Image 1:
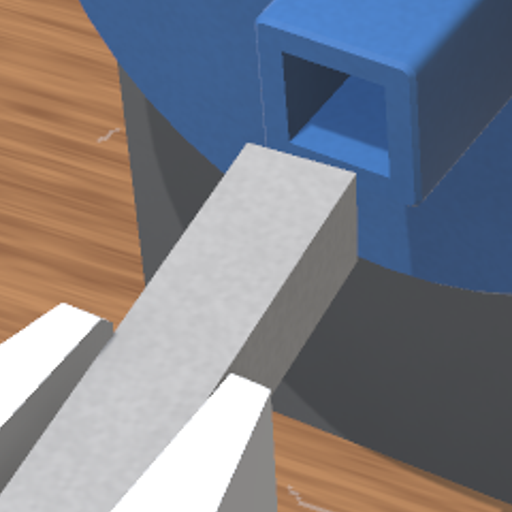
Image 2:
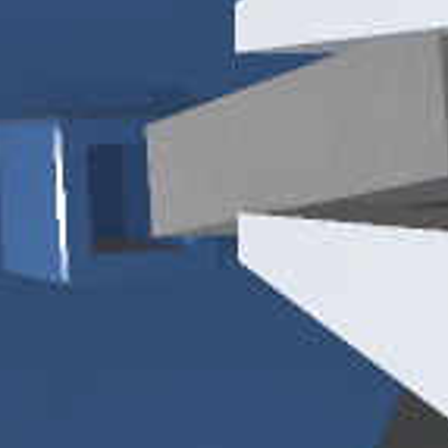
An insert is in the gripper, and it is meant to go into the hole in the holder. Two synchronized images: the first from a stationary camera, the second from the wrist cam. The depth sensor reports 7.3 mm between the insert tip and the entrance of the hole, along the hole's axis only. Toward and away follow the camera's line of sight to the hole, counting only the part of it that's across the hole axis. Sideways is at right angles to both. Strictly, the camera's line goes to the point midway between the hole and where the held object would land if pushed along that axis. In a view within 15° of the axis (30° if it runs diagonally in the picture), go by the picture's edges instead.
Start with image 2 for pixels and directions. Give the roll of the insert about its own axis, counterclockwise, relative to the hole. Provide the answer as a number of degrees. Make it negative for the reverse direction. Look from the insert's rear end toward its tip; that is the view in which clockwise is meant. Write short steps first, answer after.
Across its tip, its midline runs from [198, 125] to [205, 235]
Matched to the hole, that would run from [196, 125] to [207, 235]
So it's rolled about 2° clockwise
So: -2
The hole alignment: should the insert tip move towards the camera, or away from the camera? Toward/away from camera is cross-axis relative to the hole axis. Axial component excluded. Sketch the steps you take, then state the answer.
Image 2: tip at [201, 180], hole at [140, 197]
Image 1: tip at [303, 201], hole at [336, 115]
Let g be the gap along the axis, d the offset away from image 2's camera, and s the offset downward in image 2
s ≈ -1.7 mm
In image 2 it looks 4.6 mm out along the axis: 0.35 g + 0.94 d + 0.01 s = 4.6
In image 1 it looks 6.4 mm out along the axis: 0.77 g + 0.57 d + 0.29 s = 6.4
Solving: g = 7.3 mm, d = 2.2 mm
So: towards
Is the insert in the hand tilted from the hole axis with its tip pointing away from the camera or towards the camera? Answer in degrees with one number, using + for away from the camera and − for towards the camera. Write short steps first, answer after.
Tip at [201, 180]
30 mm back along its center line: [382, 131]
If it were straight, that would be at [387, 189]
The difference has a component of 6.6 px towards the camera
At about 14.75 px/mm, that's 6.6 / 14.75 = 0.4 mm
Its rear end leans asin(0.4 / 30) = 1° that way, so its tip points away from the camera
So: 1
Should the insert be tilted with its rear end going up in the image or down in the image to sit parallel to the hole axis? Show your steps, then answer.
Tip at [201, 180]
30 mm back along its center line: [382, 131]
If it were straight, that would be at [387, 189]
The difference has a component of 57.9 px up in the image
At about 15.92 px/mm, that's 57.9 / 15.92 = 3.6 mm
Its rear end leans asin(3.6 / 30) = 7° that way, so its tip points down in the image
So: down
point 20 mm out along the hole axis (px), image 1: [191, 274]
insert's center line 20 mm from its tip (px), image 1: [184, 378]
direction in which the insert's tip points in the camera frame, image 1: [0.40, -0.62, 0.68]
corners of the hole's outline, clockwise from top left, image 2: [85, 145], [188, 139], [194, 247], [91, 254]
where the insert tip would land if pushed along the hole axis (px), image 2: [167, 178]
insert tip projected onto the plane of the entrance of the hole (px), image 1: [353, 145]
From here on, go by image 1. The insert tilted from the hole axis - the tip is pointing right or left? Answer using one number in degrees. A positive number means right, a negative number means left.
-6
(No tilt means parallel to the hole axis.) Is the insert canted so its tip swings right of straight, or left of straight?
Left
